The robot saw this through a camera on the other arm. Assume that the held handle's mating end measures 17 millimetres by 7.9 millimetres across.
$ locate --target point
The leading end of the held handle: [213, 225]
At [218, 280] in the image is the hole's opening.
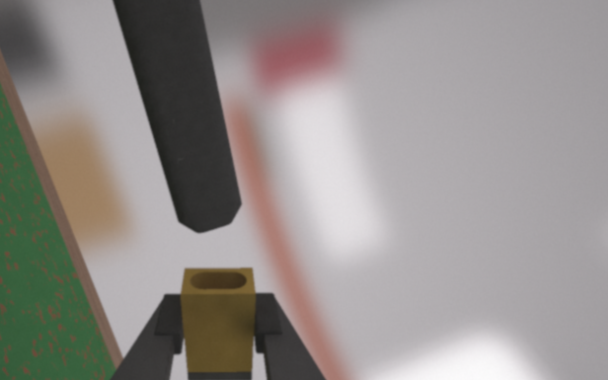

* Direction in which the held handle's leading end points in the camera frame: [0.21, 0.87, 0.46]
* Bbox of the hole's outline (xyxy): [190, 271, 246, 289]
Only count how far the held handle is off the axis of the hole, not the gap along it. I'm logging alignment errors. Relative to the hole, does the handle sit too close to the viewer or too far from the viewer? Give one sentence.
It sits too close to the viewer.
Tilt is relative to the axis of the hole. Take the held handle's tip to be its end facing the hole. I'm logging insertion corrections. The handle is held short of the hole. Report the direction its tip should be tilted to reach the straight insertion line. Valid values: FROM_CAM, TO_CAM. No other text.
FROM_CAM
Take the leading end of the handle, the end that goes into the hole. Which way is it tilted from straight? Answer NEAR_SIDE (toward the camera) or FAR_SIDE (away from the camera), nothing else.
NEAR_SIDE
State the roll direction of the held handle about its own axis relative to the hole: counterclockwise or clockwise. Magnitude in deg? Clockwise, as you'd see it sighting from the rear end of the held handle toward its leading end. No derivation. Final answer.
Counterclockwise, 16°
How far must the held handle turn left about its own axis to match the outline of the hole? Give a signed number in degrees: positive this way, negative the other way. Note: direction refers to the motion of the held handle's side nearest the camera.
16
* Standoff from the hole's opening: 28.6 mm
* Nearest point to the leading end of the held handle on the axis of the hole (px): [216, 201]
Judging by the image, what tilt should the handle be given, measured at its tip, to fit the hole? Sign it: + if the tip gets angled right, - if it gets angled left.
-12°
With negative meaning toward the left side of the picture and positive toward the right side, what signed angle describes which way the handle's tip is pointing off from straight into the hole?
+12°
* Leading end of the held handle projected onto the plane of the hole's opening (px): [215, 311]
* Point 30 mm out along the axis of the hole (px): [216, 196]
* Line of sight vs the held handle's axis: 67°
